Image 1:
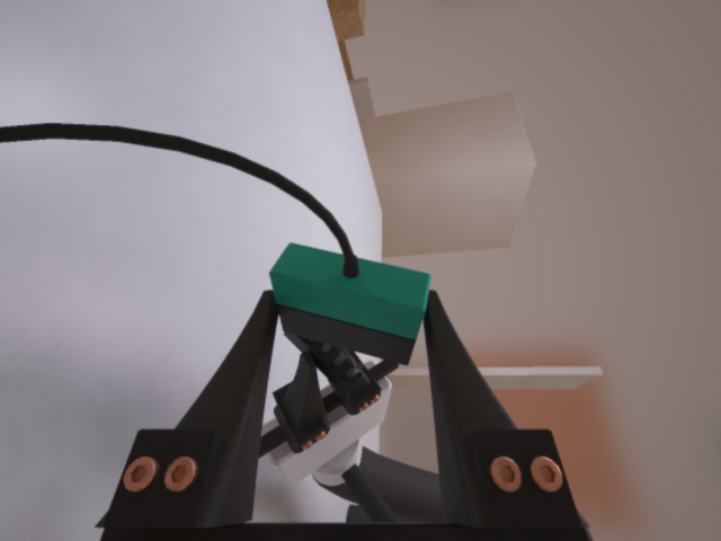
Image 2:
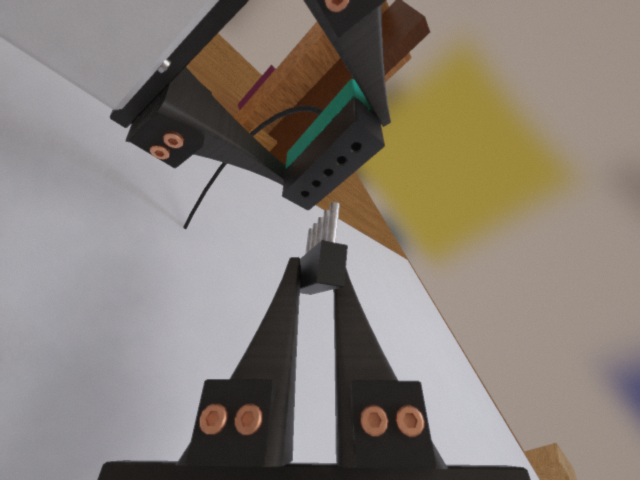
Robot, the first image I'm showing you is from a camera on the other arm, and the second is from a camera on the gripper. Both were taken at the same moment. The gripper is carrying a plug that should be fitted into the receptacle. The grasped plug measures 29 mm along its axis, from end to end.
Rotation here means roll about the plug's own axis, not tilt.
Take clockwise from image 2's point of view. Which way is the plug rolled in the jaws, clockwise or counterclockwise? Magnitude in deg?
17° clockwise
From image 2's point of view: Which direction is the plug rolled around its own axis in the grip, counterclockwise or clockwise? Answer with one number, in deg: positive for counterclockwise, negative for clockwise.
-17
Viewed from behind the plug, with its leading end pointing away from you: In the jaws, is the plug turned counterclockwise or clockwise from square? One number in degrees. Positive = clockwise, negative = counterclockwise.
17
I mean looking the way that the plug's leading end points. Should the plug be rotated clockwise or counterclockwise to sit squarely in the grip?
counterclockwise
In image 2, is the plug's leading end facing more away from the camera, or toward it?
away
